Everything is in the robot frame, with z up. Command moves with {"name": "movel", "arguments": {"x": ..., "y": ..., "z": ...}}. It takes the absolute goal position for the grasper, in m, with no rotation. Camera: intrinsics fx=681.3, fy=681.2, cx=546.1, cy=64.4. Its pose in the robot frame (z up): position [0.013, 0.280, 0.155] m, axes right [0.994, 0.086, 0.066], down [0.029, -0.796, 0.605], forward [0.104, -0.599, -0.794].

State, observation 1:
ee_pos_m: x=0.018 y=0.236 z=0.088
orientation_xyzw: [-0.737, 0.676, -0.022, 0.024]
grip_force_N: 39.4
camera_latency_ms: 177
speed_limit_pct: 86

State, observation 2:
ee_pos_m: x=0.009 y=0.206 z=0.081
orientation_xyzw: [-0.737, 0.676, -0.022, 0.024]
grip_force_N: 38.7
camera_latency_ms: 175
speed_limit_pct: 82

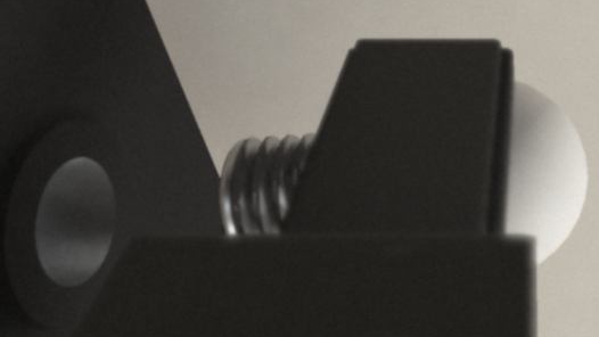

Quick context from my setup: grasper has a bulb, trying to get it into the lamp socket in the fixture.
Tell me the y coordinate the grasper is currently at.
0.206
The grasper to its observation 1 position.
{"name": "movel", "arguments": {"x": 0.018, "y": 0.236, "z": 0.088}}
